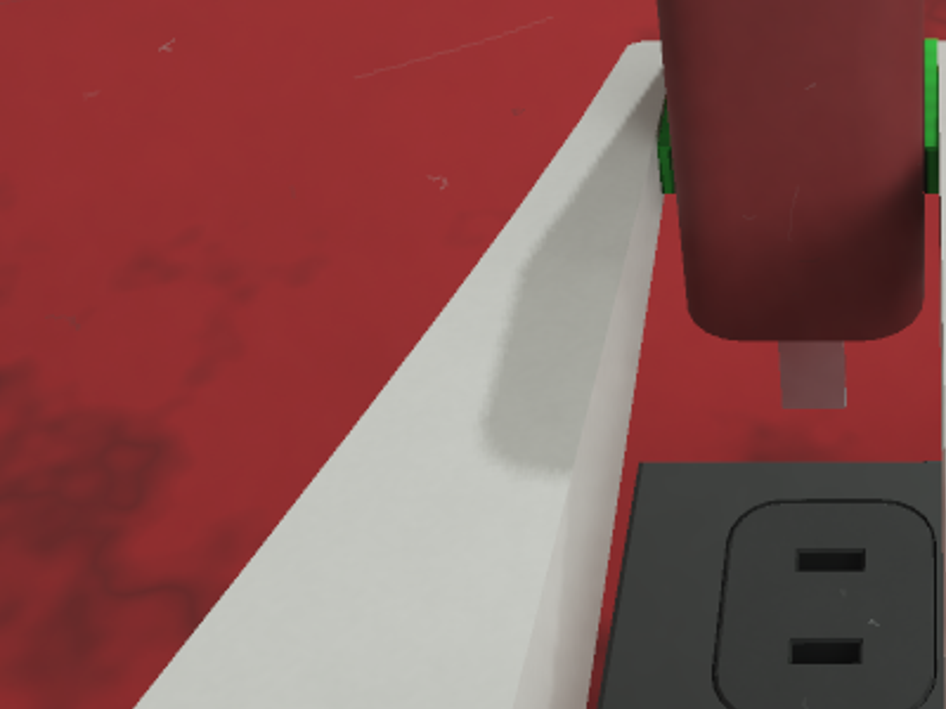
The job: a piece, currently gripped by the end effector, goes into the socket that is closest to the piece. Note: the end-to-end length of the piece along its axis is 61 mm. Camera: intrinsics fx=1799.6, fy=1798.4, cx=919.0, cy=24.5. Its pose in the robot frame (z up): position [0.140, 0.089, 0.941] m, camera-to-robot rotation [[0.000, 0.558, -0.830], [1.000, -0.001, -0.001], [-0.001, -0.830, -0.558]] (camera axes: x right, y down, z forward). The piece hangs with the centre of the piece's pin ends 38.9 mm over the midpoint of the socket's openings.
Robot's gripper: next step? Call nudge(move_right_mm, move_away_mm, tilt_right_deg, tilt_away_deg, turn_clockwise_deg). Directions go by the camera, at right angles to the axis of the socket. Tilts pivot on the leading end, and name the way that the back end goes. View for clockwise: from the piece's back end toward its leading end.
nudge(-0.1, 0.4, 0, 0, 0)
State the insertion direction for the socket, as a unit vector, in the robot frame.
[0.00, 0.00, -1.00]
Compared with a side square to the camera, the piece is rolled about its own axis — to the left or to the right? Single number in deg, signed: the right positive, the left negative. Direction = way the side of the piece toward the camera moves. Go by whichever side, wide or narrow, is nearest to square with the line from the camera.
-5
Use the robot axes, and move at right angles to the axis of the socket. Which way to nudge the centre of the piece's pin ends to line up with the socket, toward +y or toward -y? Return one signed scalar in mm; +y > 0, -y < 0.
-0.1
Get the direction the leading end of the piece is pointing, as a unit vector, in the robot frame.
[0.00, 0.00, -1.00]
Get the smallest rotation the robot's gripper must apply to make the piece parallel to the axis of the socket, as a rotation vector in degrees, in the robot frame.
[0, 0, 0]
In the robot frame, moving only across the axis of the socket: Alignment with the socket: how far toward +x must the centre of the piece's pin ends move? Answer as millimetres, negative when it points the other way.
-0.4
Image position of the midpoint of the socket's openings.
(827, 604)
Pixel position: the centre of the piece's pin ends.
(817, 360)
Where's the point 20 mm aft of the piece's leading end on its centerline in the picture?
(810, 210)
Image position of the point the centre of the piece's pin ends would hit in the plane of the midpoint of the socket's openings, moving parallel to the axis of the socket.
(828, 607)
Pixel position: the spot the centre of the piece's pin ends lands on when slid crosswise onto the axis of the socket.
(816, 357)
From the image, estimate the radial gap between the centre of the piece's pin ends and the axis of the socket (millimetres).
0.4
